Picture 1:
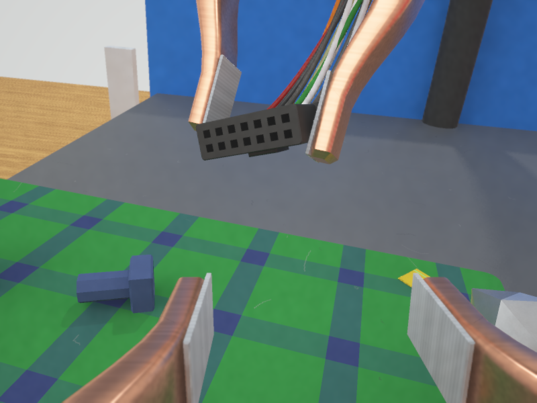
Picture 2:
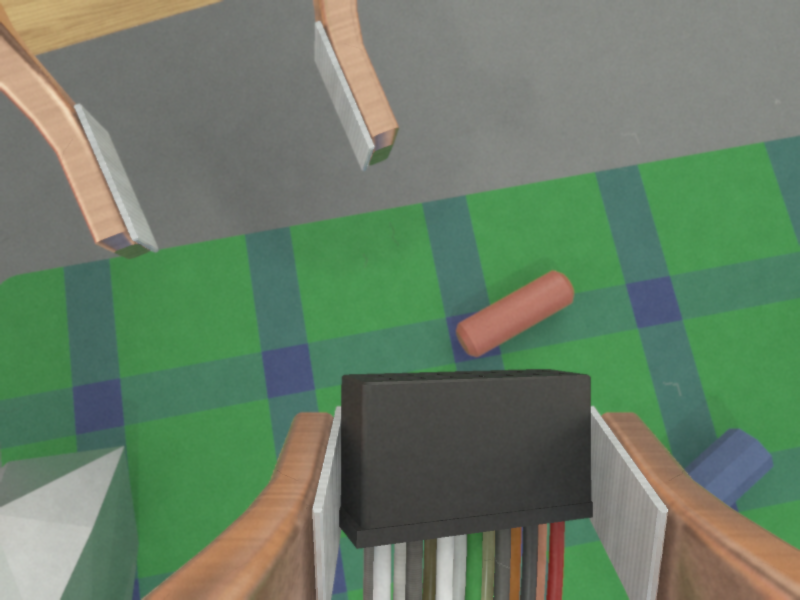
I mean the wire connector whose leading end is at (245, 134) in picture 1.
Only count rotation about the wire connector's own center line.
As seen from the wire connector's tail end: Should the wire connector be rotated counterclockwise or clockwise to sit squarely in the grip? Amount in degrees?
Counterclockwise, 20°
